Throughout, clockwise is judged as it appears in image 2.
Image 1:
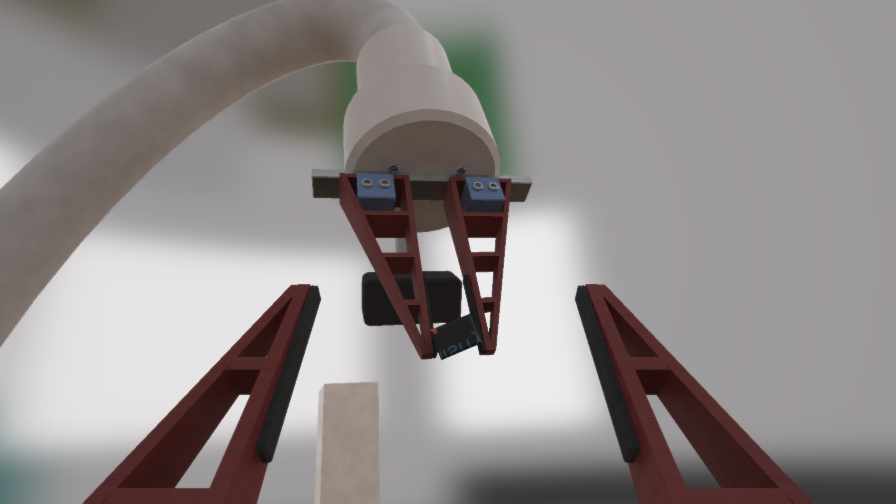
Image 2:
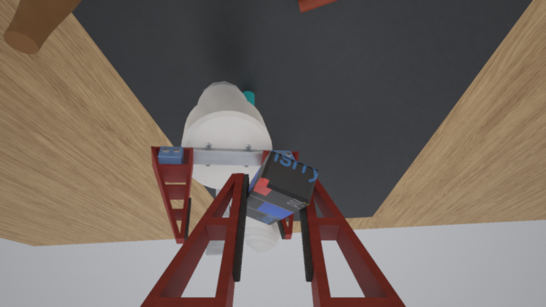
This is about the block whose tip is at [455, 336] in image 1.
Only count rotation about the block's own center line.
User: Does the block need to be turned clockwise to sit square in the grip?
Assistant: No
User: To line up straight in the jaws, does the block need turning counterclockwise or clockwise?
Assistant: Counterclockwise
